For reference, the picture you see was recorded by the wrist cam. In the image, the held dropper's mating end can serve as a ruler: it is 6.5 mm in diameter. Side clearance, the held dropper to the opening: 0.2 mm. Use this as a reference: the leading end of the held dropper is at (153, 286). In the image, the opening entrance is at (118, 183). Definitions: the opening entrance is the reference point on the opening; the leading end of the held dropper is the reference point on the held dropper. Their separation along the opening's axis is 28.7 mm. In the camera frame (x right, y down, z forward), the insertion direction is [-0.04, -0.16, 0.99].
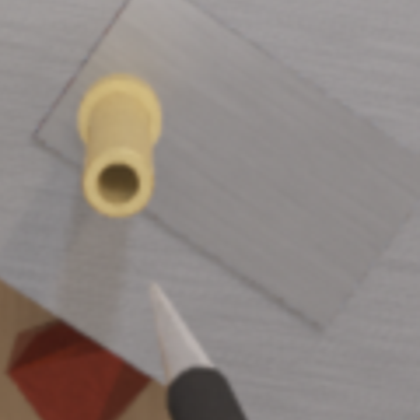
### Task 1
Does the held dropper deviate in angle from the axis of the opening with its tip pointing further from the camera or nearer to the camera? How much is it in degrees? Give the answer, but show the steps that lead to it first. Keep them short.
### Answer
Tip at (153, 286)
30 mm back along its center line: (183, 361)
If it were straight, that would be at (156, 370)
The difference has a component of 8.0 px nearer to the camera
At about 7.82 px/mm, that's 8.0 / 7.82 = 1.0 mm
Its rear end leans asin(1.0 / 30) = 2° that way, so its tip points further from the camera
So: Further, 2°

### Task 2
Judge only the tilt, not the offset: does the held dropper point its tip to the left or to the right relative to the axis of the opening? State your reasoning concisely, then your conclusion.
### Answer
Tip at (153, 286)
30 mm back along its center line: (183, 361)
If it were straight, that would be at (156, 370)
The difference has a component of 27.3 px to the right
At about 8.22 px/mm, that's 27.3 / 8.22 = 3.3 mm
Its rear end leans asin(3.3 / 30) = 6° that way, so its tip points to the left
So: Left

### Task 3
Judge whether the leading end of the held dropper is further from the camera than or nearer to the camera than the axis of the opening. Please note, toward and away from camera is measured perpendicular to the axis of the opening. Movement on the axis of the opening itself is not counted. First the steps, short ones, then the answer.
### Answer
Tip at (153, 286), opening at (118, 183)
Gap along the axis ≈ 28.7 mm
Pushed straight in, it lands at (150, 225)
Its miss has a component of 42.2 px further from the camera
Scale that way ≈ 6.11 px/mm
Offset = 42.2 / 6.11 = 6.9 mm
So: Further

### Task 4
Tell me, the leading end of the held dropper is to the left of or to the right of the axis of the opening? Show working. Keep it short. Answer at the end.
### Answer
Tip at (153, 286), opening at (118, 183)
Gap along the axis ≈ 28.7 mm
Pushed straight in, it lands at (150, 225)
Its miss has a component of 31.8 px to the right
Scale that way ≈ 6.32 px/mm
Offset = 31.8 / 6.32 = 5.0 mm
So: Right

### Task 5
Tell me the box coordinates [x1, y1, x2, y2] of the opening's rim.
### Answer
[96, 162, 140, 204]

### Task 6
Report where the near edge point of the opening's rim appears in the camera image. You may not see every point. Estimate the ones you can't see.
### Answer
(117, 162)

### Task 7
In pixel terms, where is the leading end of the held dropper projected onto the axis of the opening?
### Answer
(116, 240)

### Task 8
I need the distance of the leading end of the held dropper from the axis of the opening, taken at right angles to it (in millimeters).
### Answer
8.6 mm
